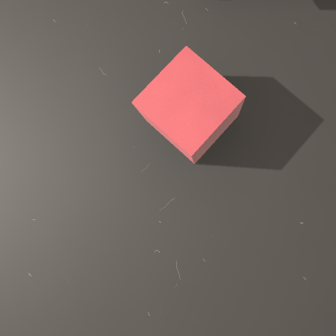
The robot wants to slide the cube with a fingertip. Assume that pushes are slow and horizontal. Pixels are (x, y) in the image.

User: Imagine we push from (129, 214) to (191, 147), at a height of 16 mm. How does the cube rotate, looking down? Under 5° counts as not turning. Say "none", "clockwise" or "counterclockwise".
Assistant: counterclockwise
